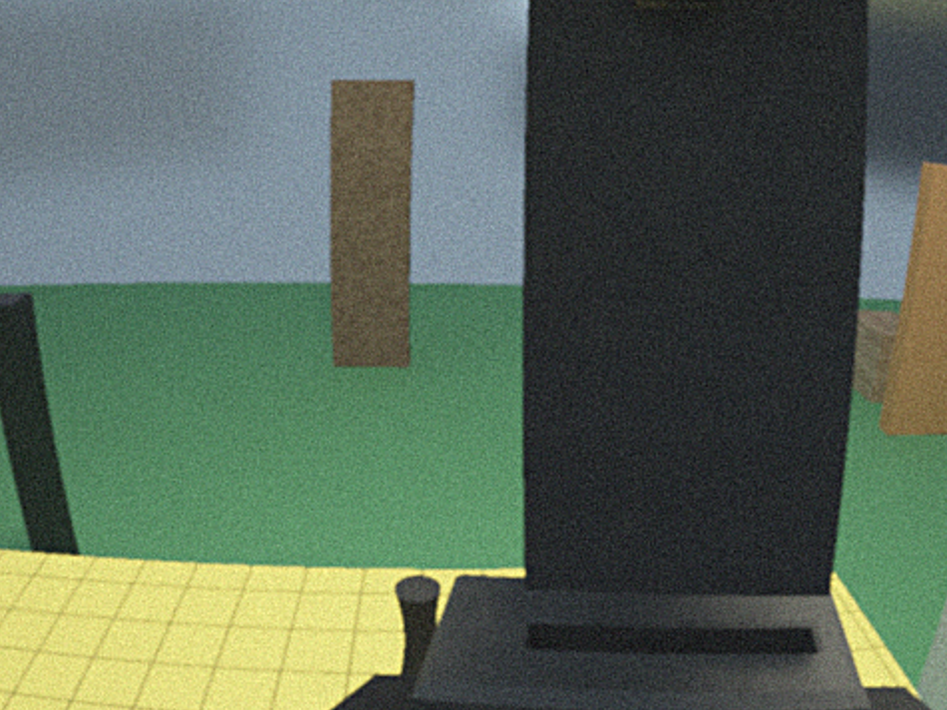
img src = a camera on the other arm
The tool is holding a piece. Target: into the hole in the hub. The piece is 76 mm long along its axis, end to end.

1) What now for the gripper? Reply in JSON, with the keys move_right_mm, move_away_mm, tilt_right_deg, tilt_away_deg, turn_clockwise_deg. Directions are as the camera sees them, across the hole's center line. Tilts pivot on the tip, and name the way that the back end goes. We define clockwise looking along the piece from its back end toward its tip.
{"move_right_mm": -0.3, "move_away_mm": 2.9, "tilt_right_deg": 0, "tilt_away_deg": -7, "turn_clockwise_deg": 0}

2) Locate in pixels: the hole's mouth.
(672, 636)

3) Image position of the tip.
(677, 586)

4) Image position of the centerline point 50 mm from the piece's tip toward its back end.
(697, 108)

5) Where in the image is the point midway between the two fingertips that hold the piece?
(676, 12)

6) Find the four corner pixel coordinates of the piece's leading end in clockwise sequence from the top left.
(529, 573), (822, 580), (829, 596), (524, 589)

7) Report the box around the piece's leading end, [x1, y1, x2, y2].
[524, 573, 829, 596]

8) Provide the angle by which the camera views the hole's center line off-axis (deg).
53 degrees

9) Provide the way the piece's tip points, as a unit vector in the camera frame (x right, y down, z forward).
[-0.02, 0.98, 0.21]

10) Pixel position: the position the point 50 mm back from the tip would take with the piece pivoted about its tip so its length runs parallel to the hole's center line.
(696, 104)

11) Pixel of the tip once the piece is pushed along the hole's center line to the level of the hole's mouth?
(673, 651)

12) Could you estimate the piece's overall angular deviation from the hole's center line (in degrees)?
7 degrees
